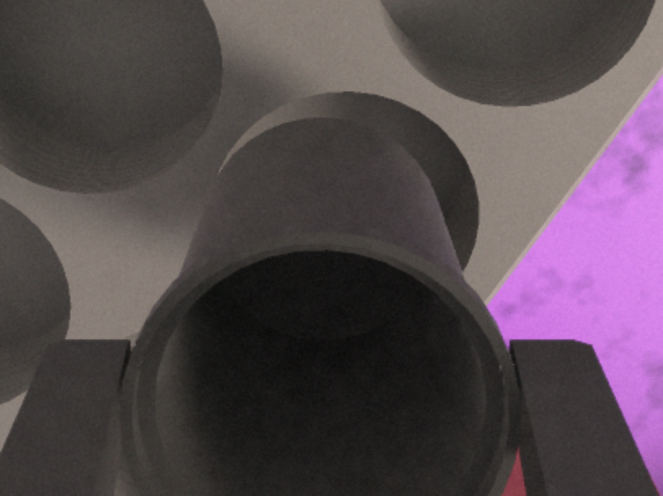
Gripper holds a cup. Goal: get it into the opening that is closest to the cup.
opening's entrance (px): (344,218)
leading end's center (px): (321,232)
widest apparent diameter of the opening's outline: 269 px
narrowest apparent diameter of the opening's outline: 244 px
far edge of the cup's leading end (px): (325,343)
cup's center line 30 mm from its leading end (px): (320,388)
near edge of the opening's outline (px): (341,91)
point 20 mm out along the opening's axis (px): (349,312)
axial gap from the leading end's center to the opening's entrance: 8.6 mm
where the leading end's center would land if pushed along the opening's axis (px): (321,197)
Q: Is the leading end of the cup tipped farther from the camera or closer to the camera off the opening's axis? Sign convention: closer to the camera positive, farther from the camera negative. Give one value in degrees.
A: -4
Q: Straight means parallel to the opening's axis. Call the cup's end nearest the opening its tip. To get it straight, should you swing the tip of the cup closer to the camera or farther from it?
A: closer
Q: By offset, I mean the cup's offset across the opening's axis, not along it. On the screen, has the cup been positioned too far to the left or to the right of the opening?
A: It has been positioned too far to the left.
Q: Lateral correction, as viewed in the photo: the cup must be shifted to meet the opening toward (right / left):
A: Right
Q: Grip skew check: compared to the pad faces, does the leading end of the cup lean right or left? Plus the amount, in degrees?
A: 0°
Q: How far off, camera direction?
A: 3.0 mm too close to the camera.
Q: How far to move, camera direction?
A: 3.0 mm away from the camera.
